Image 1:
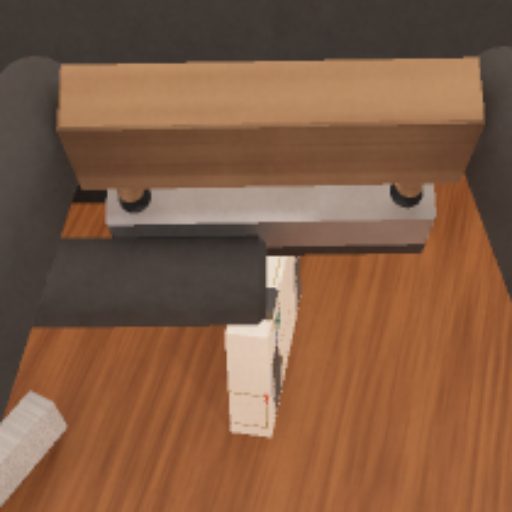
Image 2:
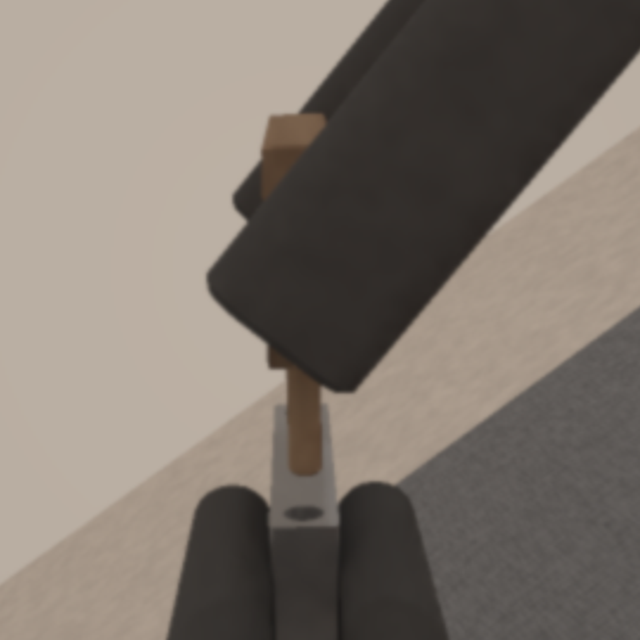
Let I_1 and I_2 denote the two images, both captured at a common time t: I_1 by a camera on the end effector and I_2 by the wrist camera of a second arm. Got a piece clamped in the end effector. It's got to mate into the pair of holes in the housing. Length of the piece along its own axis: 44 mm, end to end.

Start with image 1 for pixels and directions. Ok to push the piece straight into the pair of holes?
Yes. It's lined up and straight, so slide it straight in.
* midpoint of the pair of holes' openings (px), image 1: [270, 193]
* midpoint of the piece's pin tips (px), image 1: [270, 186]
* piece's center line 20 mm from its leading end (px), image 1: [270, 148]
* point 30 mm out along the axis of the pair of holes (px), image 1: [269, 136]
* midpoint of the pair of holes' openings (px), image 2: [302, 457]
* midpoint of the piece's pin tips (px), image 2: [304, 421]
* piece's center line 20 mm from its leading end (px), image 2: [301, 290]
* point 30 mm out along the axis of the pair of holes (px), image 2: [297, 260]
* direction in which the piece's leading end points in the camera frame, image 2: [0.02, 0.98, 0.19]
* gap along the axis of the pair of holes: 6 mm
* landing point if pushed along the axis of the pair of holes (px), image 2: [305, 457]
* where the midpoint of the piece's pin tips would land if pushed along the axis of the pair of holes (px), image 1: [270, 196]

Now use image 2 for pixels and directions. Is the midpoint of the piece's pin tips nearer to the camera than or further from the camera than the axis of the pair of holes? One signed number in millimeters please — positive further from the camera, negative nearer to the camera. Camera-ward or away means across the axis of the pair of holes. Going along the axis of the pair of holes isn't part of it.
0
